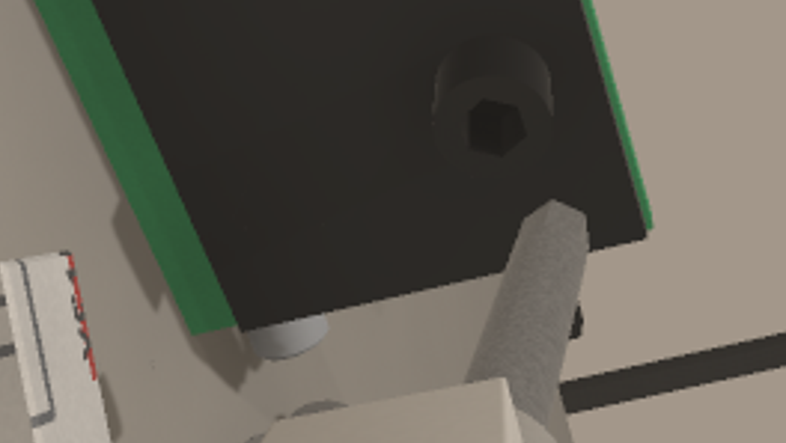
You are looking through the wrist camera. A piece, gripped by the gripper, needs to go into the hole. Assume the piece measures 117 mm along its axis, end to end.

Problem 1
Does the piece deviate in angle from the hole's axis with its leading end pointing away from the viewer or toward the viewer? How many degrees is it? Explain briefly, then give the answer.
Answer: Leading end at (557, 231)
30 mm back along its center line: (530, 320)
If it were straight, that would be at (564, 389)
The difference has a component of 61.3 px toward the viewer
At about 7.19 px/mm, that's 61.3 / 7.19 = 8.5 mm
Its rear end leans asin(8.5 / 30) = 16° that way, so its leading end points away from the viewer
Final answer: away, 16 deg

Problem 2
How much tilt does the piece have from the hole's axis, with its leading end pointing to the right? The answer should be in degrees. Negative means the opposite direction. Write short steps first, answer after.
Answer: Leading end at (557, 231)
30 mm back along its center line: (530, 320)
If it were straight, that would be at (564, 389)
The difference has a component of 33.6 px to the left
At about 9.15 px/mm, that's 33.6 / 9.15 = 3.7 mm
Its rear end leans asin(3.7 / 30) = 7° that way, so its leading end points to the right
Final answer: 7

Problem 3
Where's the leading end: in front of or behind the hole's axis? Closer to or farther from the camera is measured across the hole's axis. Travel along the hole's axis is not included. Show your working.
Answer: Leading end at (557, 231), hole at (492, 128)
Gap along the axis ≈ 23.4 mm
Pushed straight in, it lands at (552, 134)
Its miss has a component of 7.7 px away from the viewer
Scale that way ≈ 6.11 px/mm
Offset = 7.7 / 6.11 = 1.3 mm
Final answer: behind

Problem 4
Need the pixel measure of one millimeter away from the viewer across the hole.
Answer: 6.1

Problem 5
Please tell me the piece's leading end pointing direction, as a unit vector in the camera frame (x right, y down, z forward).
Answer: [0.09, -0.20, 0.98]

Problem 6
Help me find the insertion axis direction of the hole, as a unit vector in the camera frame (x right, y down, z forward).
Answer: [-0.04, -0.47, 0.88]

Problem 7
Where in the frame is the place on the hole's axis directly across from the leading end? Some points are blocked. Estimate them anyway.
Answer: (491, 225)
